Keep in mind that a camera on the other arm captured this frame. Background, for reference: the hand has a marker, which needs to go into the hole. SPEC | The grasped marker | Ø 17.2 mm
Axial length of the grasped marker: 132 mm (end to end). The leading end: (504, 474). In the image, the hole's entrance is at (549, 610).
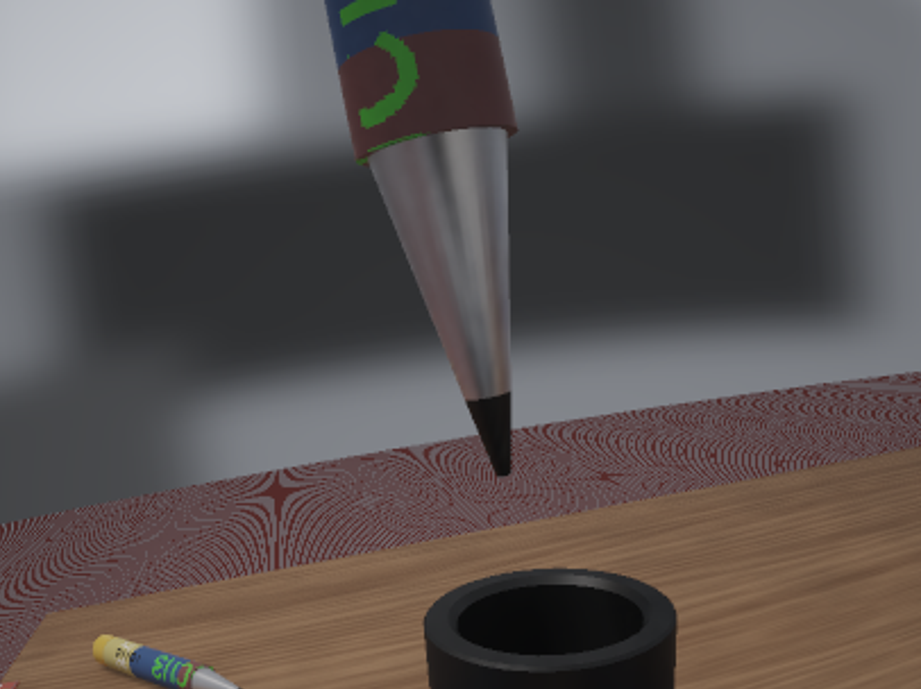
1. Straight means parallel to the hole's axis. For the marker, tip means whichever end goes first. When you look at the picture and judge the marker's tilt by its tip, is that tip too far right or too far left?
The tip is too far right.

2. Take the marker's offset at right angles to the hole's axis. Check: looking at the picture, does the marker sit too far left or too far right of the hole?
Too far left

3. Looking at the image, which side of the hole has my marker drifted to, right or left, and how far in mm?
Left, 4.4 mm

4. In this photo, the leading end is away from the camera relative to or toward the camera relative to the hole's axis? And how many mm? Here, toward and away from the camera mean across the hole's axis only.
Away, 1.8 mm

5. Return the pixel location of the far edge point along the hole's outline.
(546, 577)

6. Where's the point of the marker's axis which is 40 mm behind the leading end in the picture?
(430, 113)

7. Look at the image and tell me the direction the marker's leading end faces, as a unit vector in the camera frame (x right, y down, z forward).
[0.19, 0.94, 0.30]

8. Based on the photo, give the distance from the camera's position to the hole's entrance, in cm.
9.3 cm

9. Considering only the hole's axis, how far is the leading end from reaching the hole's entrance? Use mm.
15.6 mm

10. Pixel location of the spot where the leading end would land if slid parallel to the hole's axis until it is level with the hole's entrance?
(510, 606)

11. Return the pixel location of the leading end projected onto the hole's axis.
(545, 476)
